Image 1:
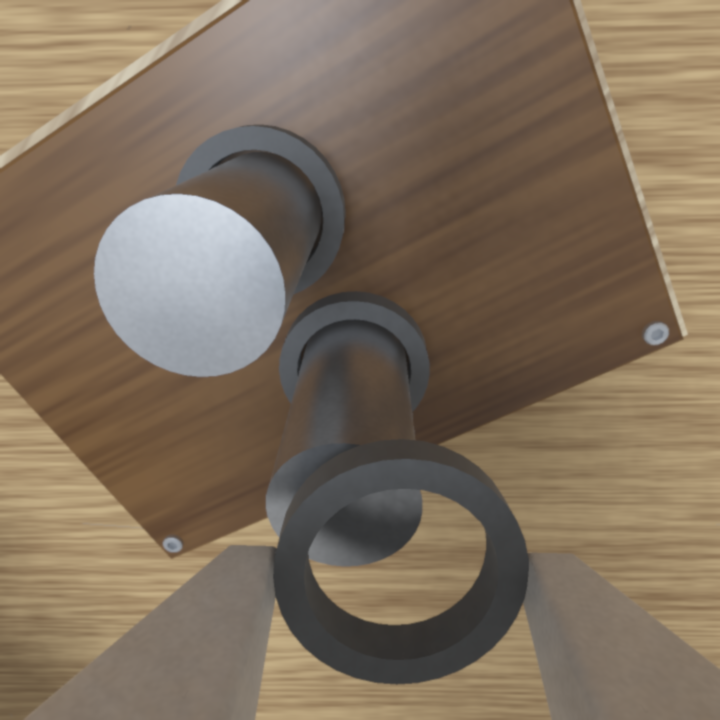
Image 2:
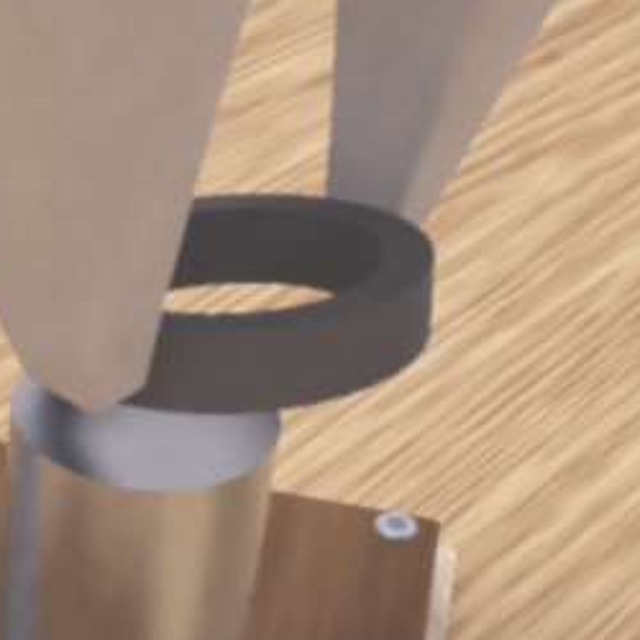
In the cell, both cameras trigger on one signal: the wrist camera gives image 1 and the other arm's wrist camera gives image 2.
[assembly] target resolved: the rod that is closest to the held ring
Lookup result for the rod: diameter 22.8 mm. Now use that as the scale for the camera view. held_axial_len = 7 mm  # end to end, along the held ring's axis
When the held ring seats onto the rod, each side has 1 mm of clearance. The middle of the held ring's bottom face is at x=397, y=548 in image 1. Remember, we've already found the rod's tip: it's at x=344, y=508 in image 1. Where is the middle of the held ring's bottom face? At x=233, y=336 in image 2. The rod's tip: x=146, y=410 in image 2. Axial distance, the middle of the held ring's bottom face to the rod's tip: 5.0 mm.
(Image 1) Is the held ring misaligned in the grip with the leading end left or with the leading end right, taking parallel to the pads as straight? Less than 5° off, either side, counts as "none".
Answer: none
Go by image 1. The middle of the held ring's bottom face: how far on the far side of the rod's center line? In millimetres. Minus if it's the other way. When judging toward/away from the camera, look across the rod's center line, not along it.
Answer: 3
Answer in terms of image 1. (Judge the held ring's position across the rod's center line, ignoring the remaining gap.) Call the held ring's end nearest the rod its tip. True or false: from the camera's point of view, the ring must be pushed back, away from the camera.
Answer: False
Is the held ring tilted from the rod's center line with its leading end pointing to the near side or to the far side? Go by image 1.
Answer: far side
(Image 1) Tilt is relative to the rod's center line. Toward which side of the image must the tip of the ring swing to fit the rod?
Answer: Right
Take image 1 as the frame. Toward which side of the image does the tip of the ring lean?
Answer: Left
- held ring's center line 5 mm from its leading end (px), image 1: x=400, y=570
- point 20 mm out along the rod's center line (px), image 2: x=172, y=183
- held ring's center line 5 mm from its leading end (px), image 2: x=232, y=277
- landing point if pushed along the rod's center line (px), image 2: x=225, y=388
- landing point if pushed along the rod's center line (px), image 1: x=395, y=522
